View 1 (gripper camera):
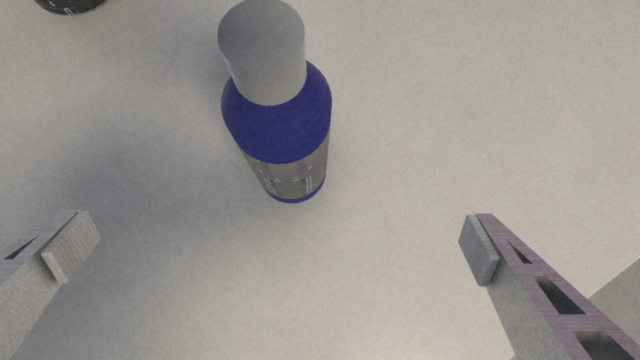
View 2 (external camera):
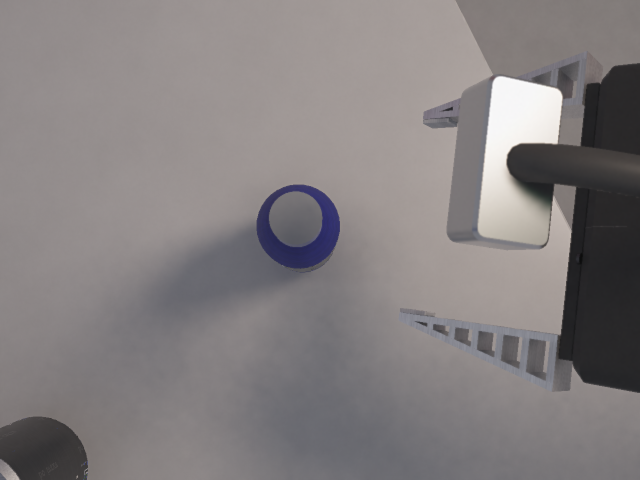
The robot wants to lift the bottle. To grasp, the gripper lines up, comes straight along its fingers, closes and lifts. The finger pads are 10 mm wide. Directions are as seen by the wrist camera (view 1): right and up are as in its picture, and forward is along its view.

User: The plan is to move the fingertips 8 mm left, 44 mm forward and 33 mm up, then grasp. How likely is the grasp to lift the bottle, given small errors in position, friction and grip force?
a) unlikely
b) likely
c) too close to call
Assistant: a

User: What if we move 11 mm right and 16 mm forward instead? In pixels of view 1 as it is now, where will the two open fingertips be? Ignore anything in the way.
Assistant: (164, 217) and (474, 220)

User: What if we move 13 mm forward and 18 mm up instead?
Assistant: (123, 159) and (444, 162)
